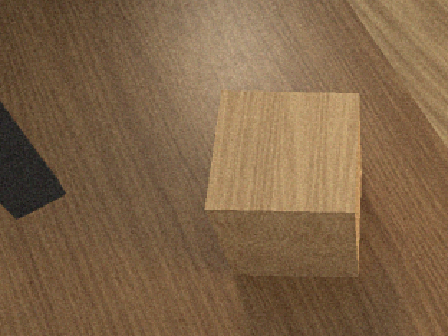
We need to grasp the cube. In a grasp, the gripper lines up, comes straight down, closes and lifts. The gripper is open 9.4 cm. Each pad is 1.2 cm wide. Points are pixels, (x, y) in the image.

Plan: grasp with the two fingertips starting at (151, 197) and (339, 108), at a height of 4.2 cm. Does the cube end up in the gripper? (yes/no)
no
